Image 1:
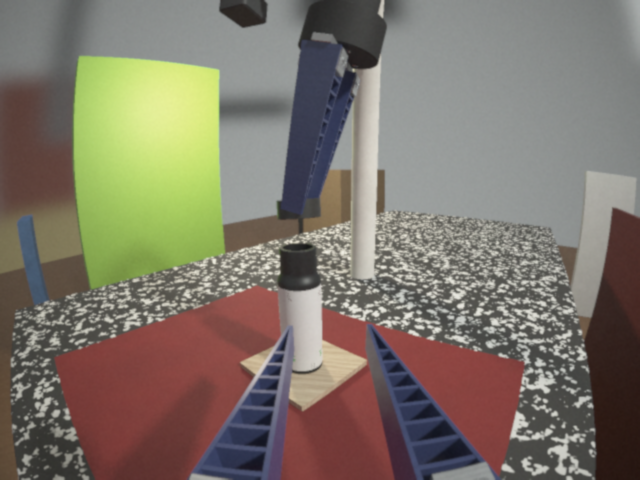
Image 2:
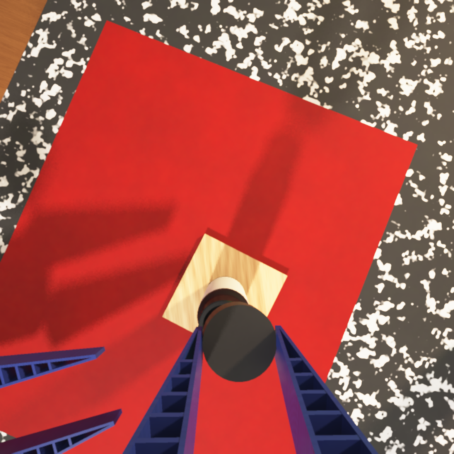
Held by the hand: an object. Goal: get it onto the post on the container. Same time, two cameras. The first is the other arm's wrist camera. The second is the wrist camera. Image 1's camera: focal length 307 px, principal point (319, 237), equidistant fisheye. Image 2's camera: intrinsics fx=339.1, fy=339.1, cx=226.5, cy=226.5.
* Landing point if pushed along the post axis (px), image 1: (300, 244)
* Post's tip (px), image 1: (297, 246)
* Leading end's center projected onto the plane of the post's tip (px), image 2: (235, 325)
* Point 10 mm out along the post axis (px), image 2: (223, 330)
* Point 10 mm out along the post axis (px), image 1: (297, 234)
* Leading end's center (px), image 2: (236, 336)
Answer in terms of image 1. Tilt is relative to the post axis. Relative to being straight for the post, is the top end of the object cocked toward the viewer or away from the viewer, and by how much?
Away from the viewer, 6°
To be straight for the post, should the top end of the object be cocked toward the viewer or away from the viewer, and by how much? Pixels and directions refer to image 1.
Toward the viewer, 6°
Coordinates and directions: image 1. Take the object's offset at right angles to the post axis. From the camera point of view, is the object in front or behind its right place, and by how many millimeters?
Behind, 6.3 mm
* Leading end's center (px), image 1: (299, 217)
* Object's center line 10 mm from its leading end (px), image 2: (238, 340)
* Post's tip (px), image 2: (223, 326)
